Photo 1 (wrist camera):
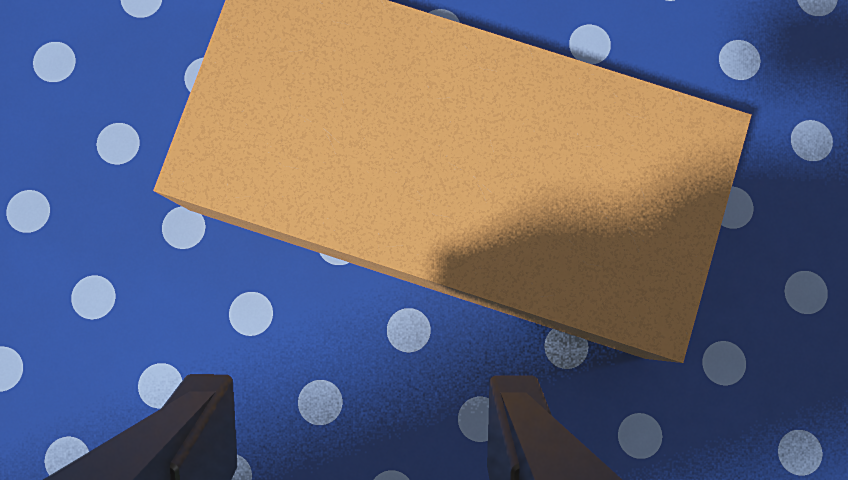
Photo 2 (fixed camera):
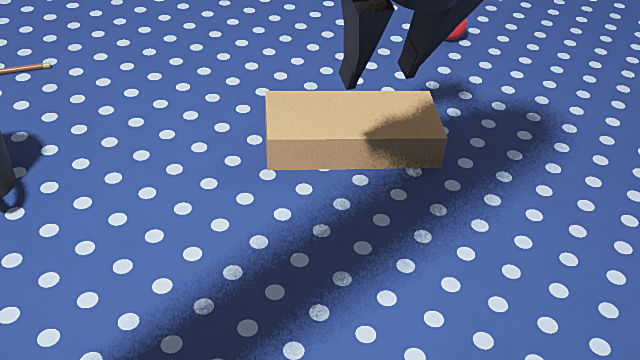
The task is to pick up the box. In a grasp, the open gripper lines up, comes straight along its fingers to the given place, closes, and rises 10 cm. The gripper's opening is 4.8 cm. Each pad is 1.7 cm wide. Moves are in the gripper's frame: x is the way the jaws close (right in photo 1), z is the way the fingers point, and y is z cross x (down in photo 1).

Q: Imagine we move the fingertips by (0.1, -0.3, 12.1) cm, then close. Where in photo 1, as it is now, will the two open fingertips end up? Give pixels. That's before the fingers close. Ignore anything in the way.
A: (321, 255) and (458, 255)

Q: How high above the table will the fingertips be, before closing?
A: 2.5 cm

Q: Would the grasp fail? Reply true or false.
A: true

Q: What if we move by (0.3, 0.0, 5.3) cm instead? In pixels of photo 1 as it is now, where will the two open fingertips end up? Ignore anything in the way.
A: (296, 328) and (480, 329)

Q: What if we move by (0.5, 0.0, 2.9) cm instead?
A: (288, 363) and (497, 364)

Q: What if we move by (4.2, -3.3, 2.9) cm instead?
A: (452, 224) and (669, 225)

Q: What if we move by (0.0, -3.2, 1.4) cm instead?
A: (244, 243) and (485, 244)

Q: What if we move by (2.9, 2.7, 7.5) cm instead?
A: (397, 390) and (557, 391)

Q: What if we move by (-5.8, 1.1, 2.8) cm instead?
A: (16, 410) and (225, 411)
